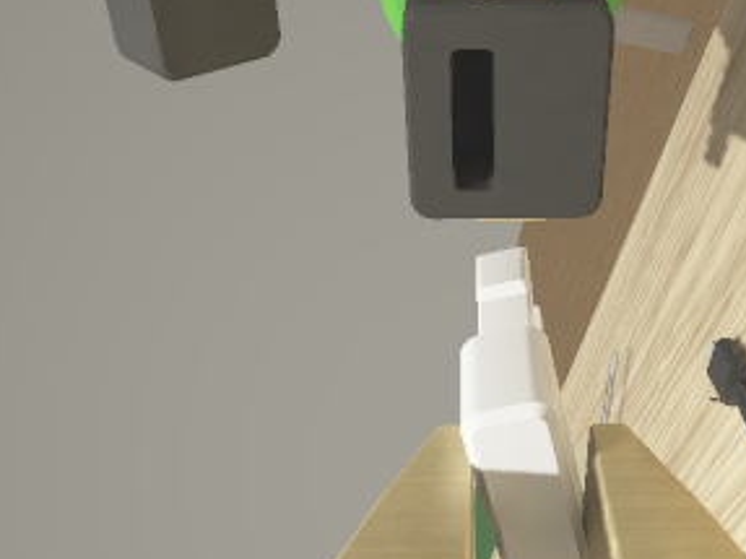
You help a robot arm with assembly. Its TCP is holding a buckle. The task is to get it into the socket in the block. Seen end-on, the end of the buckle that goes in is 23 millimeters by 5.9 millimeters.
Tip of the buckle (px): (518, 324)
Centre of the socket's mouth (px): (473, 123)
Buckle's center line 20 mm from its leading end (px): (526, 420)
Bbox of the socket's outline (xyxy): [450, 49, 495, 191]
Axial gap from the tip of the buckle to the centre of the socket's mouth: 62 mm
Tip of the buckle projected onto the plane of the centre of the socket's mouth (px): (505, 131)
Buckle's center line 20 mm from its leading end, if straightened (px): (525, 421)

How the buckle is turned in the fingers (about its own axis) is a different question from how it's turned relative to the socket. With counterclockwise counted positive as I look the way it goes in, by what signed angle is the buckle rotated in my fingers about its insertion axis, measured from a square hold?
13°

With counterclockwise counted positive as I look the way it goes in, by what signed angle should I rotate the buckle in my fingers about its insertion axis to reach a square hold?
-13°

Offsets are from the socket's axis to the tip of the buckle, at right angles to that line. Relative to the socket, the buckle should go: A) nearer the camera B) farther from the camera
A

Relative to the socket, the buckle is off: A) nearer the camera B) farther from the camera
B

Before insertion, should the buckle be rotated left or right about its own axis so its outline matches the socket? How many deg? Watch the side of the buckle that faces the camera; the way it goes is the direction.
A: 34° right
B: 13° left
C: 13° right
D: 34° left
C

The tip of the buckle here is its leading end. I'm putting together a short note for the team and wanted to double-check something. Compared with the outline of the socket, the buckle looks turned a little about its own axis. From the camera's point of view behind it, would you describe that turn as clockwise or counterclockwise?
Counterclockwise

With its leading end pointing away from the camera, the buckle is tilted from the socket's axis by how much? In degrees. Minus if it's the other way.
0
